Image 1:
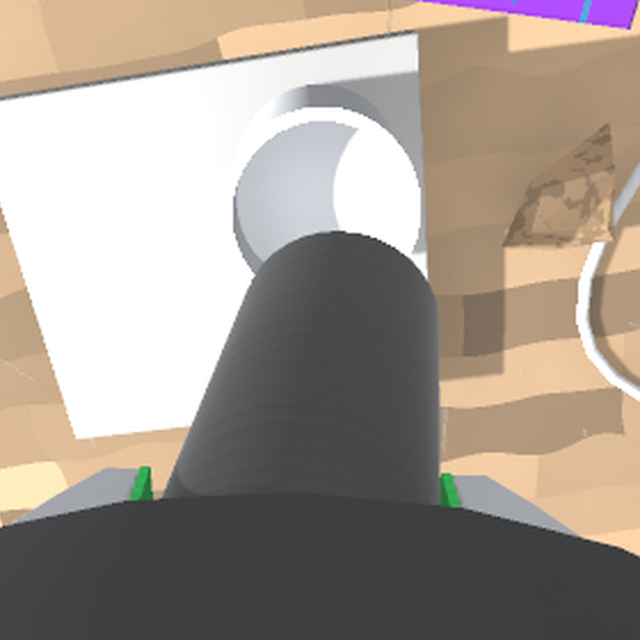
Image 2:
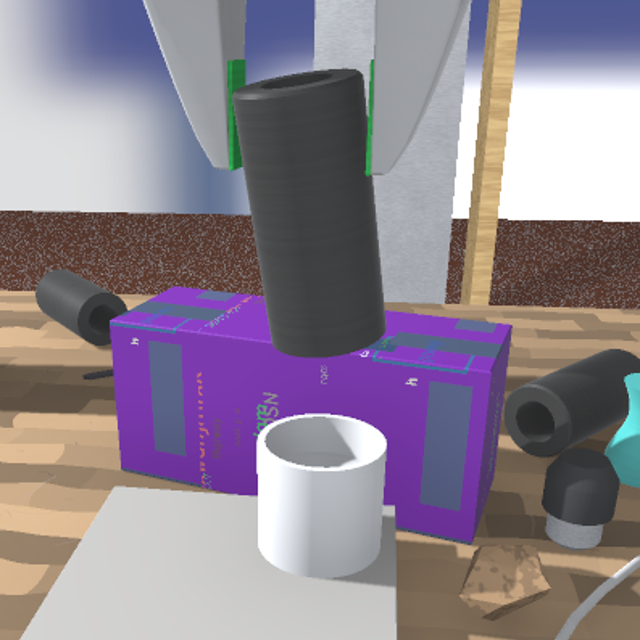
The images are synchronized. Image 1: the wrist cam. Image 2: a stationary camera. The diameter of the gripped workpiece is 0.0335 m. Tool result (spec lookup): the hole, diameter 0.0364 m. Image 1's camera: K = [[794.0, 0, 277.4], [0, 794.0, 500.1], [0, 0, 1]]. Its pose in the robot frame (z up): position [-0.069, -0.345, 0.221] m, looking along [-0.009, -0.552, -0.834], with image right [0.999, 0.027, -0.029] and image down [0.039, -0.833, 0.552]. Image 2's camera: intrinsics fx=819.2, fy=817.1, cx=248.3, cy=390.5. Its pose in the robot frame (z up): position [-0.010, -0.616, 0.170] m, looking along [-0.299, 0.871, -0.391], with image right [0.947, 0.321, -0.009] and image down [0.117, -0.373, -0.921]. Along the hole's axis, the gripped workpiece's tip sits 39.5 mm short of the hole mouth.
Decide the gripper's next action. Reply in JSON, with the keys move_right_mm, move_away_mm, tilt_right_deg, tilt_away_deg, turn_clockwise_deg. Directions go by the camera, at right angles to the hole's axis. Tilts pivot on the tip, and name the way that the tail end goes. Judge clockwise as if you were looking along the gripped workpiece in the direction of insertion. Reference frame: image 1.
{"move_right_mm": -1.9, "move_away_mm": -8.6, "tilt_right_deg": 8, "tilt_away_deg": -6, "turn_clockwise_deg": 0}
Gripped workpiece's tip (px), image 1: (338, 327)
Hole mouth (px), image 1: (320, 217)
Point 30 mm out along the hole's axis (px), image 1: (322, 261)
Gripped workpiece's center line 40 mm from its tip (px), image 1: (310, 471)
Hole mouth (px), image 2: (321, 440)
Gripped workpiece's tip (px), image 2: (328, 332)
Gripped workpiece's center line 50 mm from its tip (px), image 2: (306, 160)
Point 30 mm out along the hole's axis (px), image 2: (324, 352)
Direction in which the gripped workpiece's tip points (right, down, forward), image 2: [0.16, 0.88, 0.45]
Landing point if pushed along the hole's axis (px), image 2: (324, 453)
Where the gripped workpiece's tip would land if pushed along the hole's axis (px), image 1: (332, 258)
